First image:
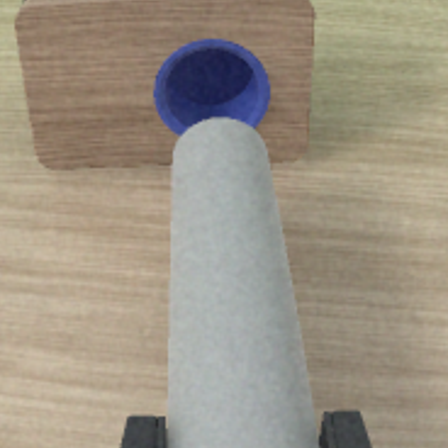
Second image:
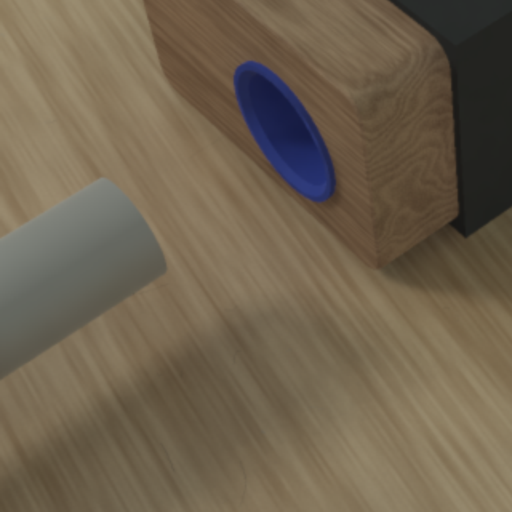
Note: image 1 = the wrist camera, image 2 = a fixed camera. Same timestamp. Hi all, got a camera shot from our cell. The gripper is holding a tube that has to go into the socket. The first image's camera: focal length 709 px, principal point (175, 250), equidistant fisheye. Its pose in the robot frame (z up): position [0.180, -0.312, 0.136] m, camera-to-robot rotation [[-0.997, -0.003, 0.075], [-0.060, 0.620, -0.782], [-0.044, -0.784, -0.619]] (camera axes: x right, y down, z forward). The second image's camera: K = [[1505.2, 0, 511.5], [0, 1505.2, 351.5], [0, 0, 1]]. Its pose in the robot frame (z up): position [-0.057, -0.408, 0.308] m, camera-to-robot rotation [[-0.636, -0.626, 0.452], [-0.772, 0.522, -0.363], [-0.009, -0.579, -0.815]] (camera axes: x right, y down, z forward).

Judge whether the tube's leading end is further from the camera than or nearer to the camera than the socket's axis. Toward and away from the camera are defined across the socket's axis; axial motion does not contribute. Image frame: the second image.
nearer
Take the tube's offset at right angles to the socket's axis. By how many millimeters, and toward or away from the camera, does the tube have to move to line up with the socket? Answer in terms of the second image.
1.5 mm away from the camera.
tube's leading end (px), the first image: (220, 160)
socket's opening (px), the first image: (212, 94)
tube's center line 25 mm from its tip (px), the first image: (224, 210)
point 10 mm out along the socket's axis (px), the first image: (213, 107)
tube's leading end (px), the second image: (132, 226)
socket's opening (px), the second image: (281, 134)
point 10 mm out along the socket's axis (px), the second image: (249, 154)
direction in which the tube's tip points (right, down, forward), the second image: [0.74, -0.55, 0.39]
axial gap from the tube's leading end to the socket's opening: 45.1 mm
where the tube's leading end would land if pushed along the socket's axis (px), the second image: (283, 133)
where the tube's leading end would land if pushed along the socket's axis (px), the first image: (214, 91)
